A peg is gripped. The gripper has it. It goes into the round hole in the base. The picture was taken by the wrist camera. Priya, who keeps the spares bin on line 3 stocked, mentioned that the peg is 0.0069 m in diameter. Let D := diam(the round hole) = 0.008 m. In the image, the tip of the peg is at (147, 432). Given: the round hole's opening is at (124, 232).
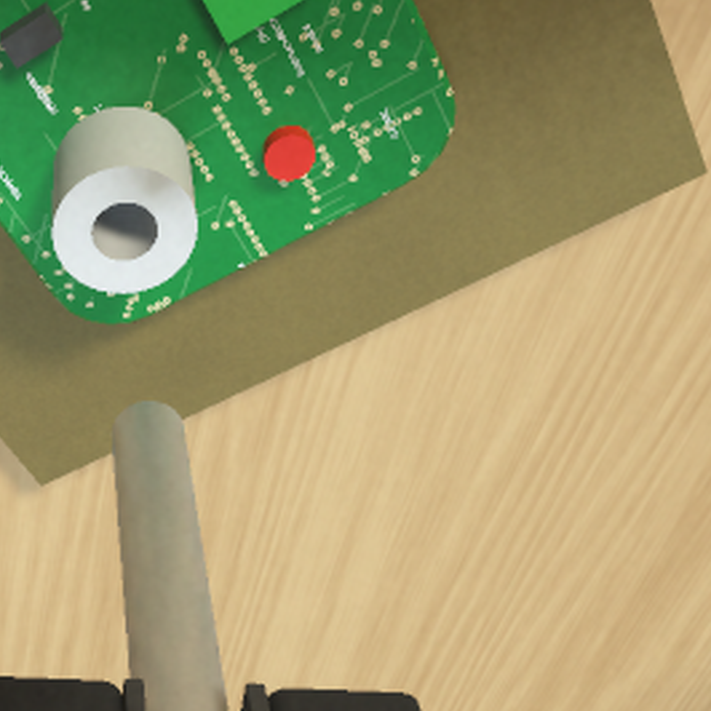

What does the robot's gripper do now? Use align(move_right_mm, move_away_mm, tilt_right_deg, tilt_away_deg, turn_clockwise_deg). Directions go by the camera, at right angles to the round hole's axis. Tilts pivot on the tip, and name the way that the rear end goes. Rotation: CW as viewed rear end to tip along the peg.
align(-1.2, 5.9, -1, 9, 0)

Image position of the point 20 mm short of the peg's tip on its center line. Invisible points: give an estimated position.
(162, 555)

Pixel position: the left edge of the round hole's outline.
(91, 235)

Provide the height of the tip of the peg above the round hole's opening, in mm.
44.7 mm

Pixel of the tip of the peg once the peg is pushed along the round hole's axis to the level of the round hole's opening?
(131, 187)

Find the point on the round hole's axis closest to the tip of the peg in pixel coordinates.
(138, 479)
